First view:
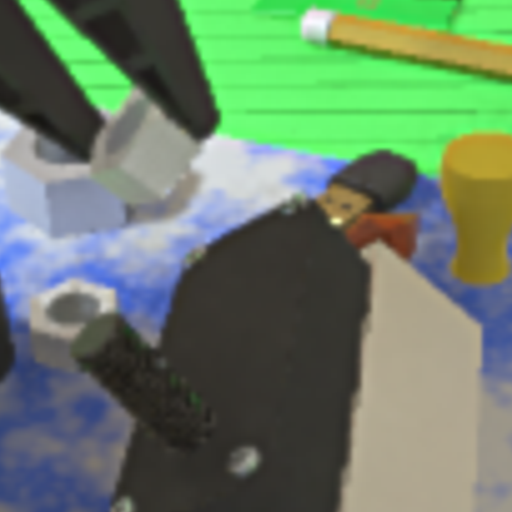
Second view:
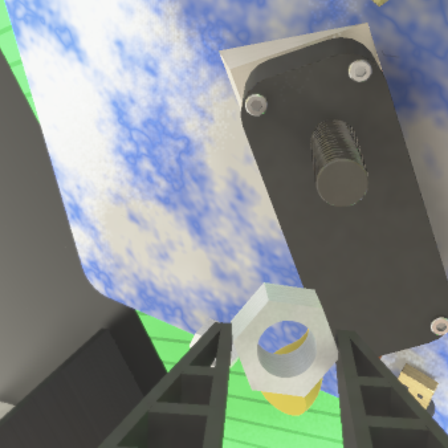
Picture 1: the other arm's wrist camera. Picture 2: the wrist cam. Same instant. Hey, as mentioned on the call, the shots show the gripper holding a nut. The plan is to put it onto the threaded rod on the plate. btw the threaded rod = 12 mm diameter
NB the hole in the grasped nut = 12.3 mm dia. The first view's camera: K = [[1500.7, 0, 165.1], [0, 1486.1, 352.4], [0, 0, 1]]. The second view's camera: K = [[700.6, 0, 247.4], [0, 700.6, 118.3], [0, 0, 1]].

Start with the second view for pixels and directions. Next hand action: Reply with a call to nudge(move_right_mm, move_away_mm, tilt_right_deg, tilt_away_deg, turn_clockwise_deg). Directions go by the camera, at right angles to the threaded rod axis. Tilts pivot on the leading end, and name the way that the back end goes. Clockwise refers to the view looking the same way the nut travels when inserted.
nudge(16.1, -27.3, -8, 10, 0)
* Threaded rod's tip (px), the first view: [93, 333]
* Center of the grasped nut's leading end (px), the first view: [171, 158]
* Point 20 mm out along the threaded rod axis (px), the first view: [18, 255]
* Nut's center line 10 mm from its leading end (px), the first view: [127, 126]
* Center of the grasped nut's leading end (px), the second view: [281, 327]
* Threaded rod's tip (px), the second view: [342, 183]
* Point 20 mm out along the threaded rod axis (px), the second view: [351, 225]
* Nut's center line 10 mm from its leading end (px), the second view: [286, 348]
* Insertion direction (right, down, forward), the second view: [0.04, -0.31, 0.95]
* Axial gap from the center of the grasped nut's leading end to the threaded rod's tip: 12.0 mm
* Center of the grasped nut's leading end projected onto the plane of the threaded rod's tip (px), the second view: [280, 296]
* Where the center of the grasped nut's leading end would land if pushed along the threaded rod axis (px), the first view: [212, 205]
